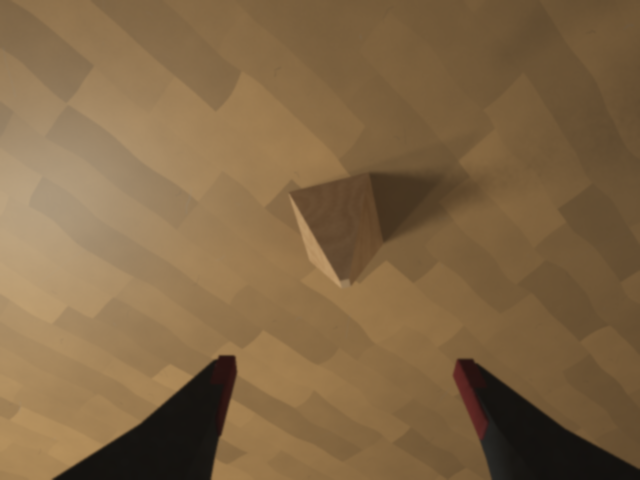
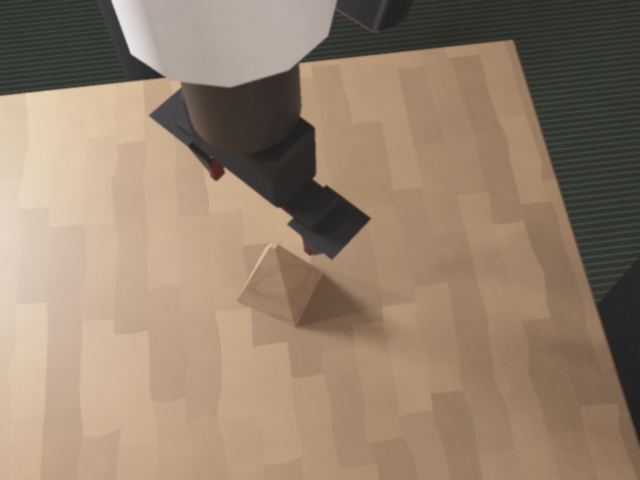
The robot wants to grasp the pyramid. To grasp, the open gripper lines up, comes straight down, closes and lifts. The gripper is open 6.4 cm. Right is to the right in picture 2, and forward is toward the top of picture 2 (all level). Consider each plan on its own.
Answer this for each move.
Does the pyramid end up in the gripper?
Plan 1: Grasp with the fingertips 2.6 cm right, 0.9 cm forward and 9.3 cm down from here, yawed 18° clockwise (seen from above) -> No.
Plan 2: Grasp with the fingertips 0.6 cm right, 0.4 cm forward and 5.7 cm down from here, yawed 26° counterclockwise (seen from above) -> Yes.
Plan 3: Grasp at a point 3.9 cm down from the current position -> No.
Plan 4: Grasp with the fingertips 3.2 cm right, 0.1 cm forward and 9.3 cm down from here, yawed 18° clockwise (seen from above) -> No.
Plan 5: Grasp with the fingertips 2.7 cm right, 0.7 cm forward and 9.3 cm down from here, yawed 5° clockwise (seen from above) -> No.
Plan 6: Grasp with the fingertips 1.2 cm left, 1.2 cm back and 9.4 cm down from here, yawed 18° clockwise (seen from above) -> No.
